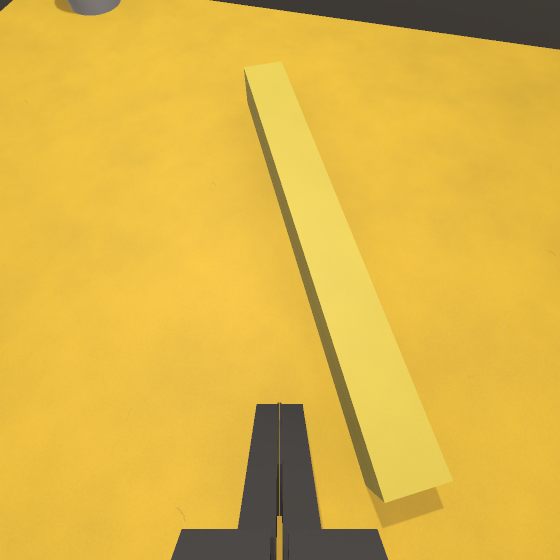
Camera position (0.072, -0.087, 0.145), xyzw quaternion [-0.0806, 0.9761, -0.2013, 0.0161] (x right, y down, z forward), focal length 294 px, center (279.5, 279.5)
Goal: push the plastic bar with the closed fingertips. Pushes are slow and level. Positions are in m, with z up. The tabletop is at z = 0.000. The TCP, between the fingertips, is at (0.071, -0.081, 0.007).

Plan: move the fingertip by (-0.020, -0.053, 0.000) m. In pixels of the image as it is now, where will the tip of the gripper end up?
(338, 310)

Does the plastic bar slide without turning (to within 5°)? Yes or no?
No
